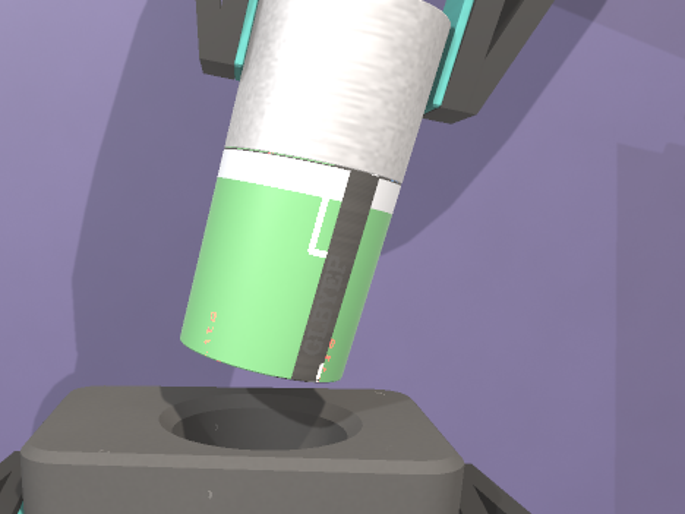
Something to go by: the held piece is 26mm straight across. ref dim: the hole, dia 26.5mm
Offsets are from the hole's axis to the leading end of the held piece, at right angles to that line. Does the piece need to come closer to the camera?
Yes.
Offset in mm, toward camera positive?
-7.0 mm
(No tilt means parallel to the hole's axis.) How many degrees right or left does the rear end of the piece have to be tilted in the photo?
13° left.
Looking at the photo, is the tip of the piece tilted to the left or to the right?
To the left.
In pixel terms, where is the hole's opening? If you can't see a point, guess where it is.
(258, 418)
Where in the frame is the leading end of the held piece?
(259, 358)
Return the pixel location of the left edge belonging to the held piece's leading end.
(180, 339)
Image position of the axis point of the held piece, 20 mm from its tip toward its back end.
(293, 230)
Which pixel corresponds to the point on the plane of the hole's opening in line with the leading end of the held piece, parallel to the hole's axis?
(257, 406)
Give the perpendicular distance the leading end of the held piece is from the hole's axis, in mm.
7.0
